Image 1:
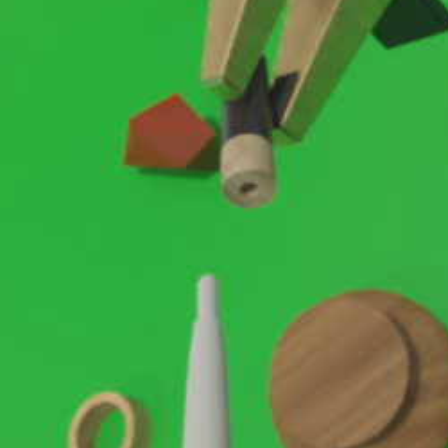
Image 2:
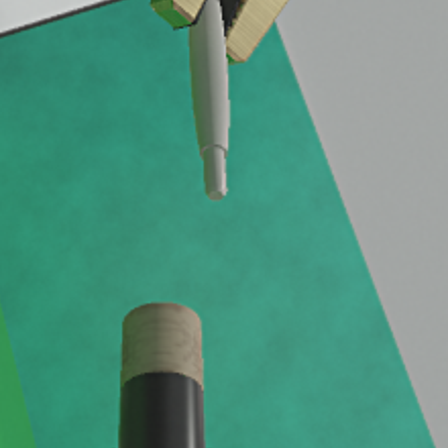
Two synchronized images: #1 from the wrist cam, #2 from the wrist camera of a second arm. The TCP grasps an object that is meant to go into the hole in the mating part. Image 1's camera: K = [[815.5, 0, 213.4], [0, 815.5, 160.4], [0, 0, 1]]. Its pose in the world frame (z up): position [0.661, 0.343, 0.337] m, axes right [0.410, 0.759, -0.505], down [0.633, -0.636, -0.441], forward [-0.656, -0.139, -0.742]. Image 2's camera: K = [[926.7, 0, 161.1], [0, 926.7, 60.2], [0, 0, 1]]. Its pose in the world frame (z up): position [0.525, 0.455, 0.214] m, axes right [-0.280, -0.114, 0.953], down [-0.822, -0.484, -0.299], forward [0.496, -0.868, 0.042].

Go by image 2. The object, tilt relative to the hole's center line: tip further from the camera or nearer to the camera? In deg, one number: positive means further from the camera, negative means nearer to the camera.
0.0
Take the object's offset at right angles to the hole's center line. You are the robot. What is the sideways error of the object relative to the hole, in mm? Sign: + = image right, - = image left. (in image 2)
+8.9 mm
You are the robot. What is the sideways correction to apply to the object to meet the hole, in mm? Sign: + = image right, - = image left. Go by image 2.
-8.9 mm
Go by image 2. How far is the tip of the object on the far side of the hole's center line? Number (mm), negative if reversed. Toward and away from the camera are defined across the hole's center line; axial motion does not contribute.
2.9
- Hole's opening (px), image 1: [249, 189]
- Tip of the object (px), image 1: [208, 279]
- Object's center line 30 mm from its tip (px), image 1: [207, 440]
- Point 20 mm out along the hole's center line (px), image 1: [252, 267]
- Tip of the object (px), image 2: [215, 195]
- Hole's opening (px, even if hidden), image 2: [161, 325]
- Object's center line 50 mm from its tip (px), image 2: [205, 12]
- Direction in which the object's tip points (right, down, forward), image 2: [0.00, 0.65, -0.76]
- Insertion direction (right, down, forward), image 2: [0.00, 0.65, -0.76]
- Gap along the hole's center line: 26.4 mm
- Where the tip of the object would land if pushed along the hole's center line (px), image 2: [224, 335]
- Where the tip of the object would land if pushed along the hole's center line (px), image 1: [209, 172]
